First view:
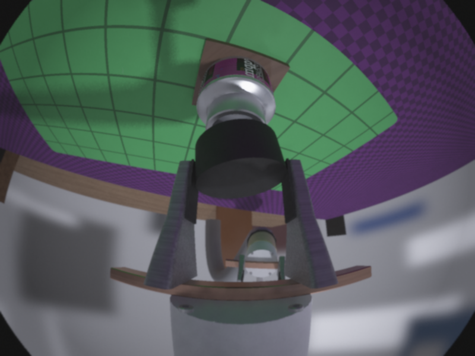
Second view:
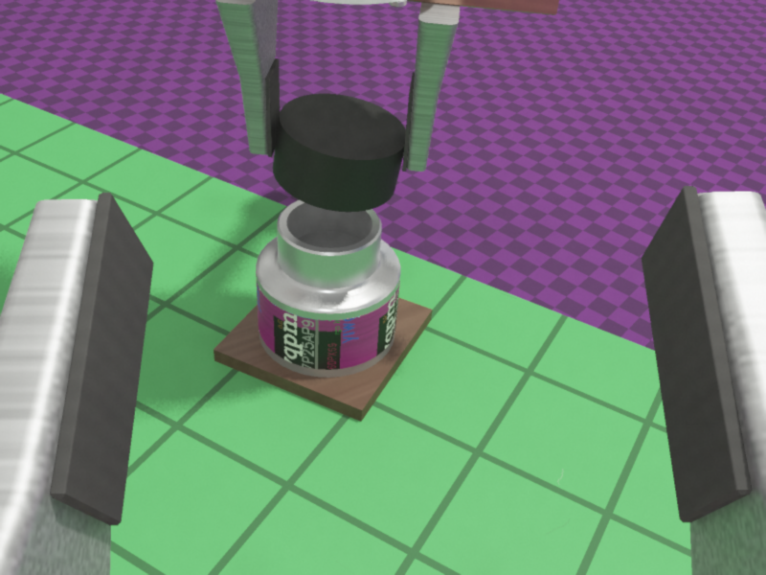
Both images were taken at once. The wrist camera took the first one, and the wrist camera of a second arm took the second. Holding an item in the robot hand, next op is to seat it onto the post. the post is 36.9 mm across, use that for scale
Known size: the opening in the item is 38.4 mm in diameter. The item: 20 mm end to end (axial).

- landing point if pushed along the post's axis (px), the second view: [333, 213]
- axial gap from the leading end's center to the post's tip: 15.4 mm
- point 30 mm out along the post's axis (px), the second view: [331, 147]
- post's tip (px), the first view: [235, 132]
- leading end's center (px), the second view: [334, 176]
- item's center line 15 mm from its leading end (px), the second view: [341, 138]

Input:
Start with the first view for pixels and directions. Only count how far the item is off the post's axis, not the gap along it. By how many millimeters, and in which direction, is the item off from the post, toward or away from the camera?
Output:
5.8 mm toward the camera

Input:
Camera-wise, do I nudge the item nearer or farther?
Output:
farther
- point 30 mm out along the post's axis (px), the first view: [235, 177]
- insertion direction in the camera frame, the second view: [-0.06, 0.77, 0.63]
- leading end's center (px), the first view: [236, 147]

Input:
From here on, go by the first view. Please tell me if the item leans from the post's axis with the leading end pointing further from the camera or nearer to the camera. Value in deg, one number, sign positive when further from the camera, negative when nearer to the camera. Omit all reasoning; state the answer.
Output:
+1
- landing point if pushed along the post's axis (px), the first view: [236, 125]
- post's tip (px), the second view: [329, 222]
